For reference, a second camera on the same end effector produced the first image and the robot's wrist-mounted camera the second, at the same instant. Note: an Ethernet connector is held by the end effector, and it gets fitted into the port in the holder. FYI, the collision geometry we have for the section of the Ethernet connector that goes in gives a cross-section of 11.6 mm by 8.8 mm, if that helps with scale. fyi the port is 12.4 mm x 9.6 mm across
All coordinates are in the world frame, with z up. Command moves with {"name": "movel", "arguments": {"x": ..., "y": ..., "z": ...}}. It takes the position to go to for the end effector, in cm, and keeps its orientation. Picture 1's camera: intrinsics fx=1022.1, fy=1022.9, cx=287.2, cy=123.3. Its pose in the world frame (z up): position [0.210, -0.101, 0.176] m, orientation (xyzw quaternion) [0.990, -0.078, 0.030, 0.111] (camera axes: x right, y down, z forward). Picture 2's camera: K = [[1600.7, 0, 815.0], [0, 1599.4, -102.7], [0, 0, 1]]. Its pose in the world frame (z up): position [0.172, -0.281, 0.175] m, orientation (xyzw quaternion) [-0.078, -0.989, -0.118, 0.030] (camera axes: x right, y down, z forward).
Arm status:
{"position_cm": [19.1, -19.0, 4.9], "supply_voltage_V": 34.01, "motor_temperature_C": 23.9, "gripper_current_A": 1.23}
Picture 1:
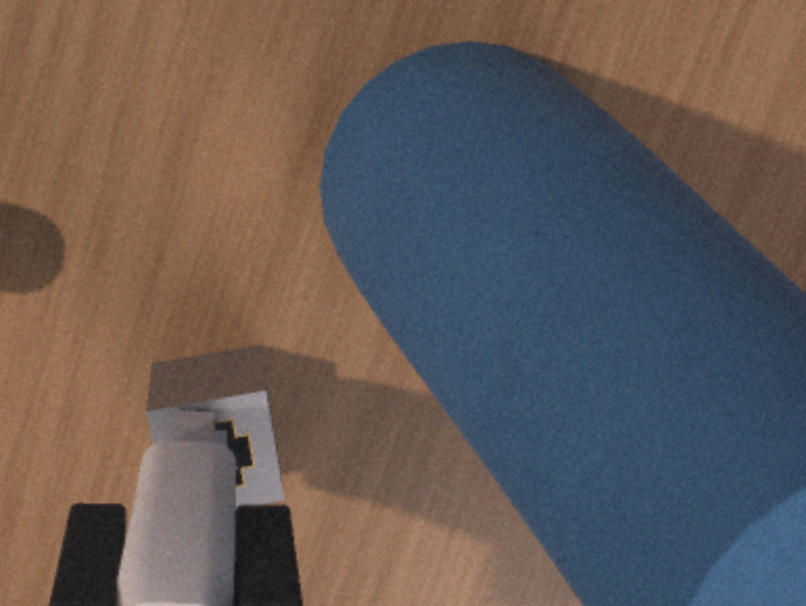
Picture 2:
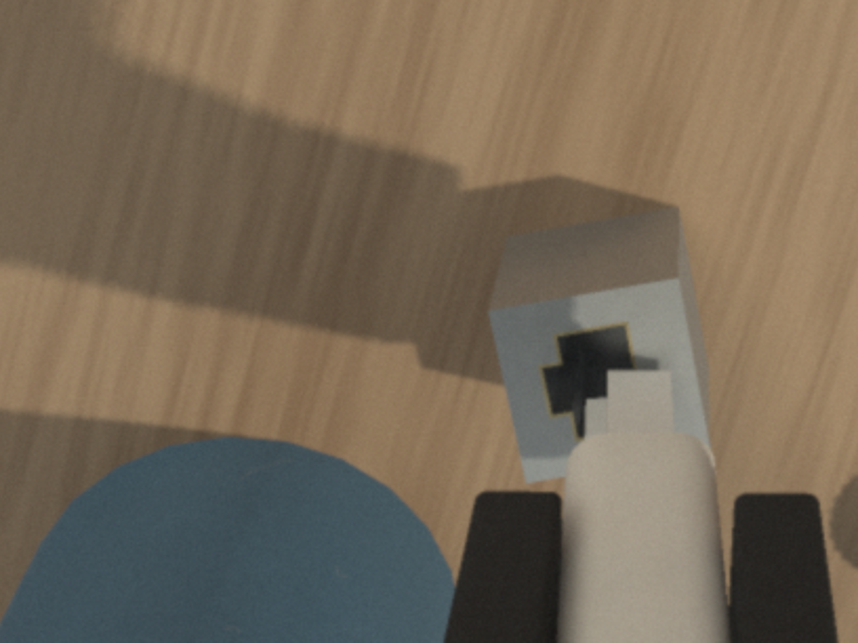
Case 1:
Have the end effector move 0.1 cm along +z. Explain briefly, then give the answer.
Now at [19.1, -19.0, 4.9]
Move by [0.0, 0.0, 0.1]
x: 19.1 + 0.0 = 19.1
y: -19.0 + 0.0 = -19.0
z: 4.9 + 0.1 = 5.0
Answer: {"name": "movel", "arguments": {"x": 19.1, "y": -19.0, "z": 5.0}}
